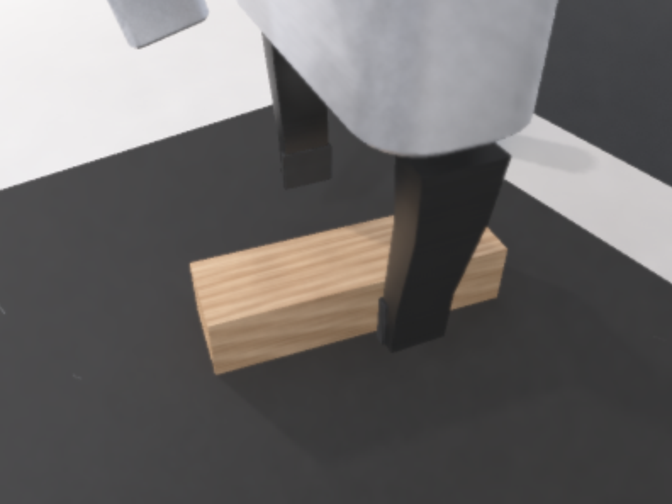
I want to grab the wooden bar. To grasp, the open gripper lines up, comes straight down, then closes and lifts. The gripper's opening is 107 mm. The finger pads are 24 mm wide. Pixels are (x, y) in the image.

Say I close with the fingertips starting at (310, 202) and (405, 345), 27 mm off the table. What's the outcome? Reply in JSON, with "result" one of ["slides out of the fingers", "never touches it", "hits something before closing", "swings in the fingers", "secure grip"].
{"result": "secure grip"}
